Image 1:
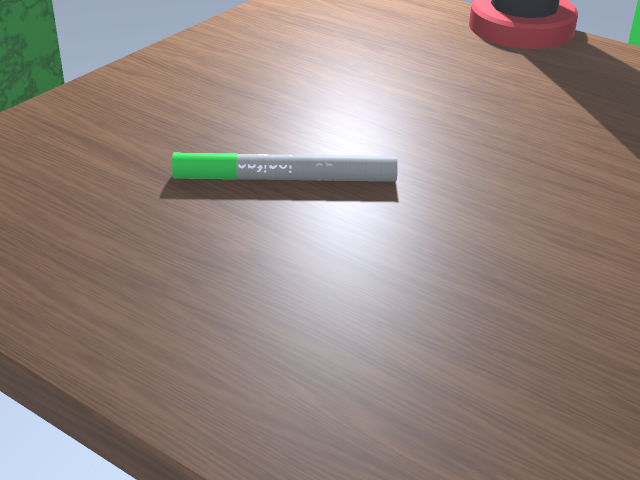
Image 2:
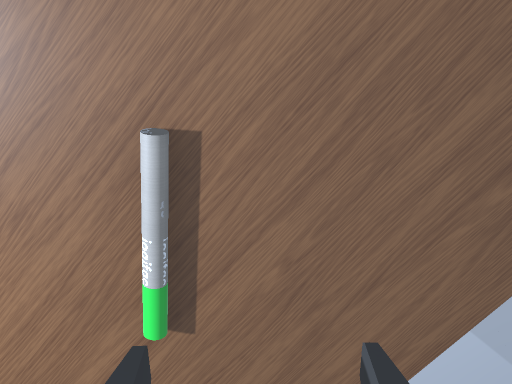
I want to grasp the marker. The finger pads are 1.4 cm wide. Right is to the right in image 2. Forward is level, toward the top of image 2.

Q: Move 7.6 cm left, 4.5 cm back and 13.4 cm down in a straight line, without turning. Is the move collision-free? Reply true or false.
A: true
